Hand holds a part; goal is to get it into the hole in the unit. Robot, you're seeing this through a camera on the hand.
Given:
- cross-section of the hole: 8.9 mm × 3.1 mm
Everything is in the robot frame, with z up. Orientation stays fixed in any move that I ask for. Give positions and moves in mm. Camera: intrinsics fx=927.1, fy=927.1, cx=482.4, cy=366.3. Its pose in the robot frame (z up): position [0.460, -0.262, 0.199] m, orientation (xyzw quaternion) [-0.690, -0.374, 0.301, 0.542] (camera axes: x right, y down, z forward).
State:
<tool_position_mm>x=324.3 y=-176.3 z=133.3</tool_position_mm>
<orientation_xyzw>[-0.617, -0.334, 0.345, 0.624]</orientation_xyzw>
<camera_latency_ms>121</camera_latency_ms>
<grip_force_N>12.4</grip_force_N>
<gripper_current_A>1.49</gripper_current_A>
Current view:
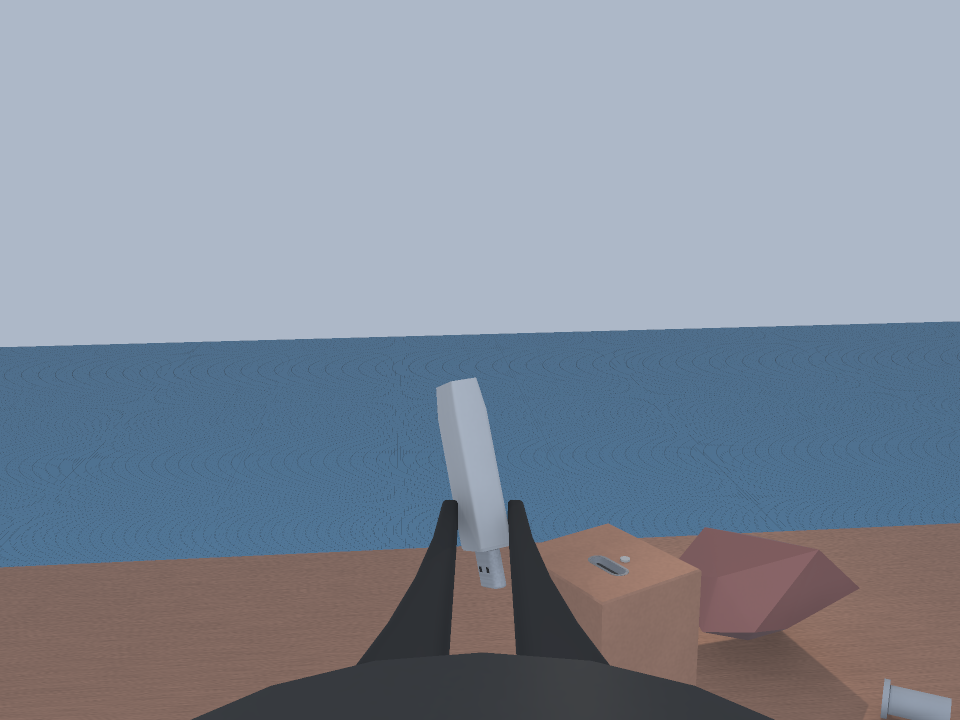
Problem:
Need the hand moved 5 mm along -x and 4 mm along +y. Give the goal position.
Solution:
x=319.3 y=-172.3 z=133.3
